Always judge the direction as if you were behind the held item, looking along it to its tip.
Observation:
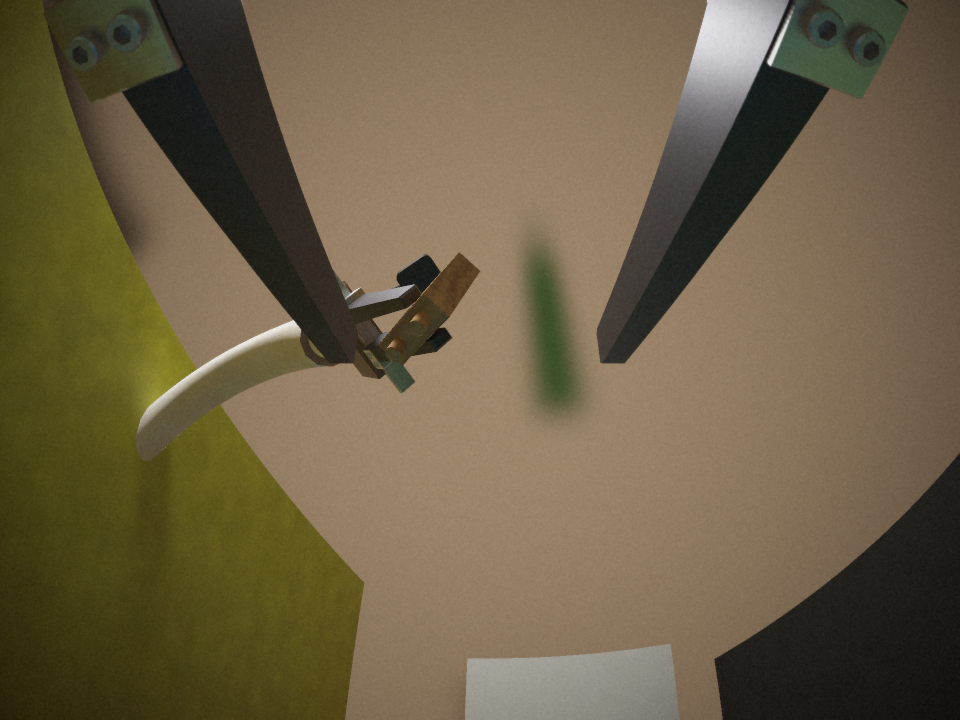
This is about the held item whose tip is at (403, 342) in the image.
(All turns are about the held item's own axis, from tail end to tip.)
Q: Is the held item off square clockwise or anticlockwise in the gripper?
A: clockwise
